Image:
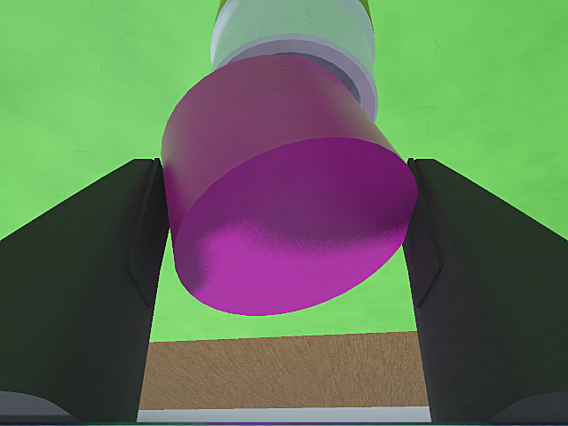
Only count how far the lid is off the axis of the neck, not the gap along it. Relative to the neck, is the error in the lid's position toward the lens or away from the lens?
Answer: Away from the lens

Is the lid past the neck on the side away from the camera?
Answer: Yes

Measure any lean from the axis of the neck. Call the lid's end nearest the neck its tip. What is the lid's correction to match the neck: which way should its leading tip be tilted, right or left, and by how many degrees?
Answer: Right, 17 degrees

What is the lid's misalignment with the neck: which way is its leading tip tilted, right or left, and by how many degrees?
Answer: Left, 17 degrees

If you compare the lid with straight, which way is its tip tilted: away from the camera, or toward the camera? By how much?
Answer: Away from the camera, 8 degrees

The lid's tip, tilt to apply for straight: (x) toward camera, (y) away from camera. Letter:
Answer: x

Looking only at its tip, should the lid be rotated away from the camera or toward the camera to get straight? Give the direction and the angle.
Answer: Toward the camera, 8°

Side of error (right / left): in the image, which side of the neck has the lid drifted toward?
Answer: Left
